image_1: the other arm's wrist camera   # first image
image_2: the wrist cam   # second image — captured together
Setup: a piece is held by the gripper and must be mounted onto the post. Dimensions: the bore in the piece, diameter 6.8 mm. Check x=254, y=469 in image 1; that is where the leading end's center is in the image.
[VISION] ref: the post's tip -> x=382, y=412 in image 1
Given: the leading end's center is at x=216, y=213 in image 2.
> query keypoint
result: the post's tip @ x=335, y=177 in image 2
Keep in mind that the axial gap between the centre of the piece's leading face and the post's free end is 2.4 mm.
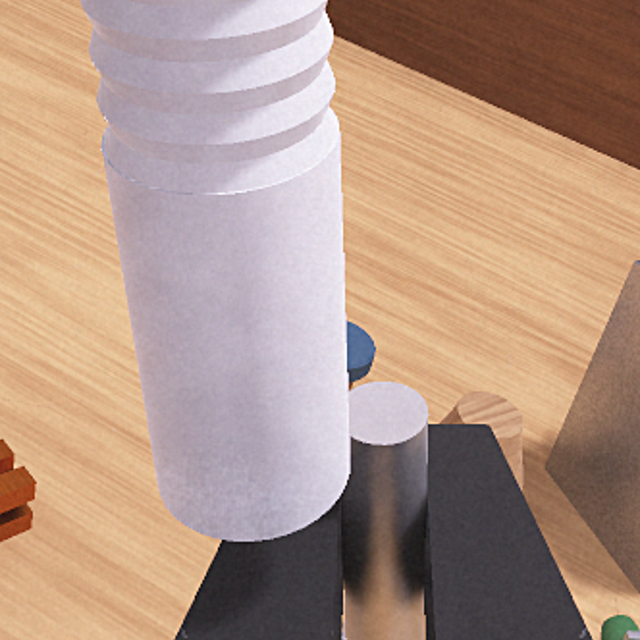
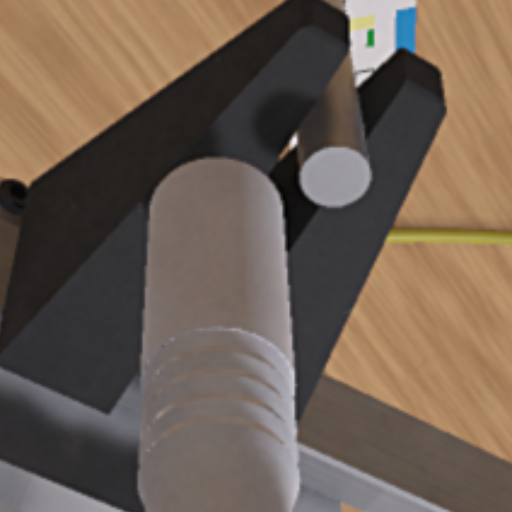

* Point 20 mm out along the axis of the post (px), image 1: x=380, y=170
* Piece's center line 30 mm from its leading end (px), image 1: x=212, y=38
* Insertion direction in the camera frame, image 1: [0.01, 0.83, 0.56]
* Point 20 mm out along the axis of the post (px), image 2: x=352, y=309
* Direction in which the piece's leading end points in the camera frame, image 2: [0.00, -0.64, 0.77]
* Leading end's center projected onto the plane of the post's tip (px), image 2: x=215, y=198
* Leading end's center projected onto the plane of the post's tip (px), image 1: x=257, y=495
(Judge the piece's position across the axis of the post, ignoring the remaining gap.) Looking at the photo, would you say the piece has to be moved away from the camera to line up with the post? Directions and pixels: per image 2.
No
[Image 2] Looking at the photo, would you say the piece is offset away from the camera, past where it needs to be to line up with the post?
Yes
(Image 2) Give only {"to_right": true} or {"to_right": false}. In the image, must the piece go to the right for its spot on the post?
{"to_right": true}
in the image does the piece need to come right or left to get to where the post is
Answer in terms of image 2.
right
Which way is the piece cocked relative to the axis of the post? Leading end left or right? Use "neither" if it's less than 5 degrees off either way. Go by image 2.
neither
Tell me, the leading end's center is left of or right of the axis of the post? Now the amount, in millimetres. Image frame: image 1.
Left, 8.8 mm
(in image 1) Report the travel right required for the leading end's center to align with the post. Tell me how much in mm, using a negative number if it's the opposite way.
8.8
